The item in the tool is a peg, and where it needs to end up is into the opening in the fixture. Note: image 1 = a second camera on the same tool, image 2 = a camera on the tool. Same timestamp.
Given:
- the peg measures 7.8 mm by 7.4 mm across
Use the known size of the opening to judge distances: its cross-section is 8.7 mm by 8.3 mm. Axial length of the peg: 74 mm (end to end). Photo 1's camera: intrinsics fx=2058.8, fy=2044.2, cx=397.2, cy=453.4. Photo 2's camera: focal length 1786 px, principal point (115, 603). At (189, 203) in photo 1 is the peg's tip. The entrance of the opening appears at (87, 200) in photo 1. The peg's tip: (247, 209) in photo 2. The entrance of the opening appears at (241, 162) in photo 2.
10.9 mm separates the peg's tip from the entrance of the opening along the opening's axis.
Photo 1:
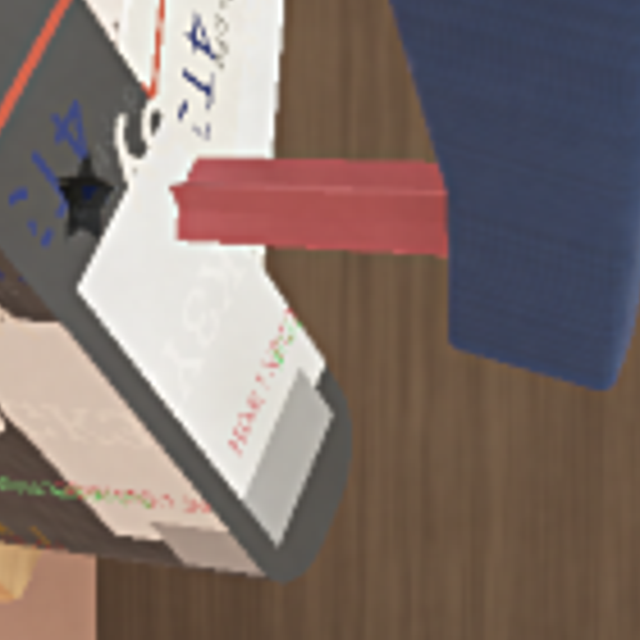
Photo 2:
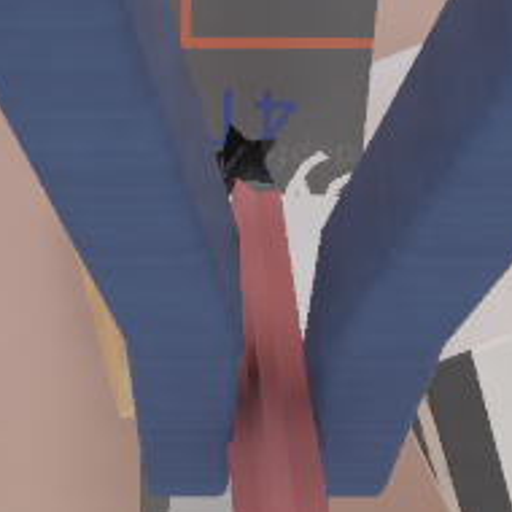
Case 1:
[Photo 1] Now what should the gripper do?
It's lined up and straight, so push it straight in.
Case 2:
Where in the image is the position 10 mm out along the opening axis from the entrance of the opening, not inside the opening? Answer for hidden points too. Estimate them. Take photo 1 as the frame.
(180, 203)
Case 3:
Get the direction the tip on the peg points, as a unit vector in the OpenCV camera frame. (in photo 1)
[-0.88, -0.09, 0.47]
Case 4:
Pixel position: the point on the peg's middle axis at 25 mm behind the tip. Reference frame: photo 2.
(261, 335)
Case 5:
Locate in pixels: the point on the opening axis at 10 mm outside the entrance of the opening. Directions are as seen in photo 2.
(246, 205)
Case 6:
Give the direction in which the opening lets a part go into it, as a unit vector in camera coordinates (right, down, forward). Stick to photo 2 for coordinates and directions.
[0.00, -0.65, 0.76]
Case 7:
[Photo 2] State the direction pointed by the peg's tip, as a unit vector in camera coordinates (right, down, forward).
[0.00, -0.65, 0.76]
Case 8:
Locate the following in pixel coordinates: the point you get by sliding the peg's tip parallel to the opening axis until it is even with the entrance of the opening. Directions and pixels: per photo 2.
(241, 161)
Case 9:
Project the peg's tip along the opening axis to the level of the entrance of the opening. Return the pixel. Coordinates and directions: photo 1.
(87, 199)
